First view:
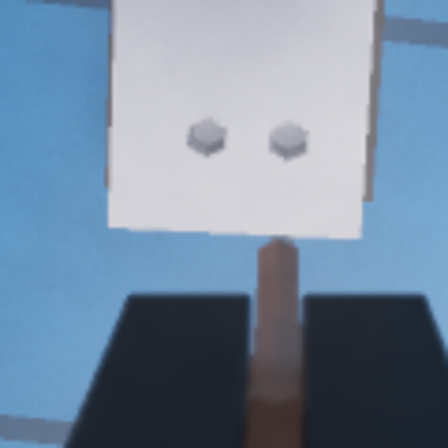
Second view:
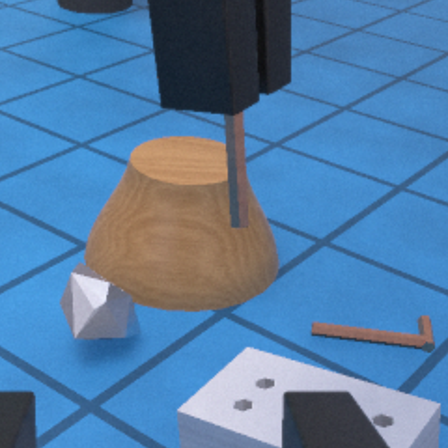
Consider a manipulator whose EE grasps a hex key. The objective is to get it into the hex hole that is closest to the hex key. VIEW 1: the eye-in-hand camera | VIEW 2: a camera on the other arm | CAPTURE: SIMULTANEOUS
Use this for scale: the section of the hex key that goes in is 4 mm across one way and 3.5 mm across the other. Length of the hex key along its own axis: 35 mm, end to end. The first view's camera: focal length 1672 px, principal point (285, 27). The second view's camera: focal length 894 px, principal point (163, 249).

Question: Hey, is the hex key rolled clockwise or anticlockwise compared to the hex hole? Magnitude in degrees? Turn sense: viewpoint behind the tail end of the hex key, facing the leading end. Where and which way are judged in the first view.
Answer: anticlockwise, 3°
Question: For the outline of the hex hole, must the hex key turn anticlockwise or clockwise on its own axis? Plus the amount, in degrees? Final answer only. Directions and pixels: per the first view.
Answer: clockwise, 3°
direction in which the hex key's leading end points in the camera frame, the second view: [0.09, 0.90, 0.43]
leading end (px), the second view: (239, 225)
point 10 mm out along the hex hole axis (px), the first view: (289, 167)
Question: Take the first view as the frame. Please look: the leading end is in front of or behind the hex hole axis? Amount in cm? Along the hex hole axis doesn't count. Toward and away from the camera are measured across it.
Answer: in front, 0.10 cm
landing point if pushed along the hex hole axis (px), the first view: (279, 132)
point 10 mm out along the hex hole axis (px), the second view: (240, 364)
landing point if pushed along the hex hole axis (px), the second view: (249, 403)
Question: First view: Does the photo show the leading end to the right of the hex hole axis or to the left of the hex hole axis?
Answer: left
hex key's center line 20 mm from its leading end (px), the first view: (277, 346)
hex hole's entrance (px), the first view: (288, 141)
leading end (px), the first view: (278, 258)
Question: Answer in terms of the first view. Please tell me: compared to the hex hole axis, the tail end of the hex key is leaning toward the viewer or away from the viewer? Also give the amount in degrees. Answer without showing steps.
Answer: 0°
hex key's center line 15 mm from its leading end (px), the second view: (235, 151)
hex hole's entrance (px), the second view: (243, 404)
